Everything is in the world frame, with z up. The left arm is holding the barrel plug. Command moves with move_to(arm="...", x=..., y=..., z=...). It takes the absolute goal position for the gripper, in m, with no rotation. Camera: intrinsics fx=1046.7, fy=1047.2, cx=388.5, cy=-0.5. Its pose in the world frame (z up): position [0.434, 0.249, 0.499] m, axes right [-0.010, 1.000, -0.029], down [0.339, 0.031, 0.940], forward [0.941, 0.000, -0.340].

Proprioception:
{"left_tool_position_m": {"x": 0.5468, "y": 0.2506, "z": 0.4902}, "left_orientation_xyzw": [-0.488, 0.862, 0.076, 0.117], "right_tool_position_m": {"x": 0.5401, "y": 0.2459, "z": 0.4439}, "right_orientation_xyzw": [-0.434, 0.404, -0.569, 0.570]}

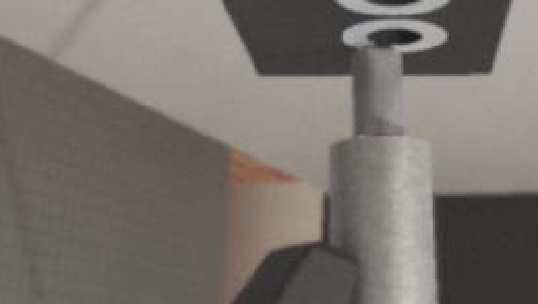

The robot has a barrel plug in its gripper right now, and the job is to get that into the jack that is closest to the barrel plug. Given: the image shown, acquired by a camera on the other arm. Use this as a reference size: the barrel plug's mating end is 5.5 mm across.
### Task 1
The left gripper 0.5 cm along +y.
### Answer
move_to(arm="left", x=0.5468, y=0.2556, z=0.4902)
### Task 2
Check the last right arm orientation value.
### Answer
[-0.434, 0.404, -0.569, 0.570]
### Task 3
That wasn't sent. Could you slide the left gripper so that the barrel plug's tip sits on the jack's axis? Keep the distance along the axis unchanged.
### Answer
move_to(arm="left", x=0.5427, y=0.2525, z=0.4901)
